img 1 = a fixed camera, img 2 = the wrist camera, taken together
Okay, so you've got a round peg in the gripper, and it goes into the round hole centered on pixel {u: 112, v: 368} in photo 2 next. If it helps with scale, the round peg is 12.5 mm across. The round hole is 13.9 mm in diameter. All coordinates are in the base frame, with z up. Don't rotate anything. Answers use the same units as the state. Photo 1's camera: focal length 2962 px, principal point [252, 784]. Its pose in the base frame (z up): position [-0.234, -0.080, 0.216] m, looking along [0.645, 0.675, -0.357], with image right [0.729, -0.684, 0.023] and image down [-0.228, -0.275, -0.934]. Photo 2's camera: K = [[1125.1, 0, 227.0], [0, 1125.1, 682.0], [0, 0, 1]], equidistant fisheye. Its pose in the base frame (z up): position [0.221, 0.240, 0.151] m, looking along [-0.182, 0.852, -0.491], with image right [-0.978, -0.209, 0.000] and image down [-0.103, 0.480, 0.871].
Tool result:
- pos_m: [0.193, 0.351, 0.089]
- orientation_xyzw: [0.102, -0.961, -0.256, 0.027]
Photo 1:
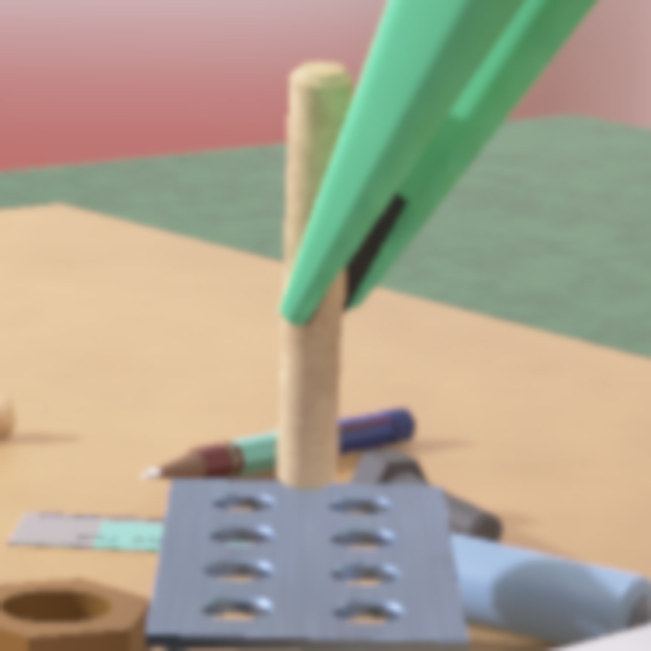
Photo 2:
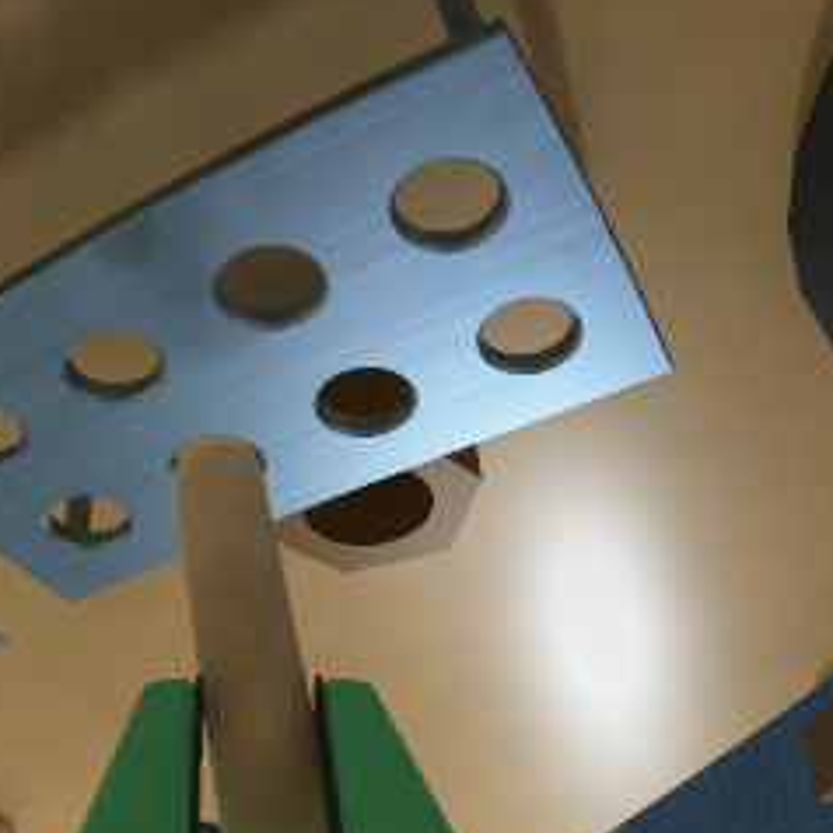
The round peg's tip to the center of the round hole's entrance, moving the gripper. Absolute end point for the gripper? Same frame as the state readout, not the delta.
[0.208, 0.349, 0.075]
